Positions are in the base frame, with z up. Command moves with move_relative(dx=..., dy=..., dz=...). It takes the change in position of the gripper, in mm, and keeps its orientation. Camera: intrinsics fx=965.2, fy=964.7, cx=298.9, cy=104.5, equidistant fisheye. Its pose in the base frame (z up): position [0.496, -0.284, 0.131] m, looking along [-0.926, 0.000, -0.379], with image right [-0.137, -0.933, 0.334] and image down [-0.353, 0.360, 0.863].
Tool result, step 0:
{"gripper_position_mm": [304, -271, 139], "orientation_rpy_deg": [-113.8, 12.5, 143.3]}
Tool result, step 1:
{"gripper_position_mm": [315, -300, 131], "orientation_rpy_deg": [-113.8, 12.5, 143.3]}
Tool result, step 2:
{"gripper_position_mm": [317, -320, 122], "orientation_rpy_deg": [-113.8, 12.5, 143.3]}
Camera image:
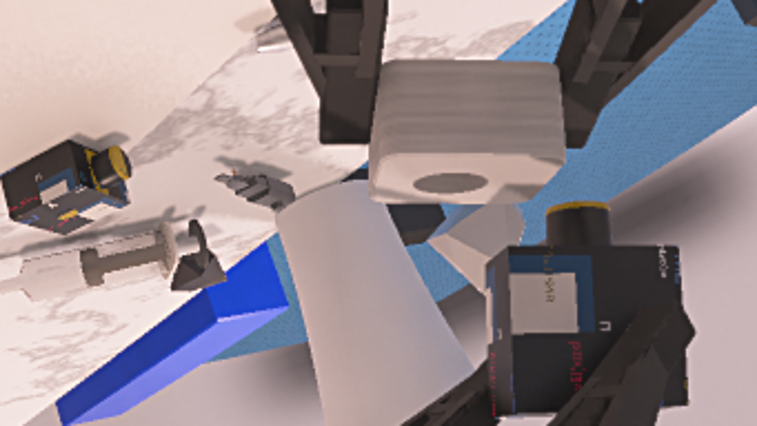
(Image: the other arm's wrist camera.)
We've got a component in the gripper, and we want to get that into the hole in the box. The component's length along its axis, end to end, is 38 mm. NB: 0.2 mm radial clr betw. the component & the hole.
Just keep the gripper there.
move_relative(dx=0, dy=0, dz=0)
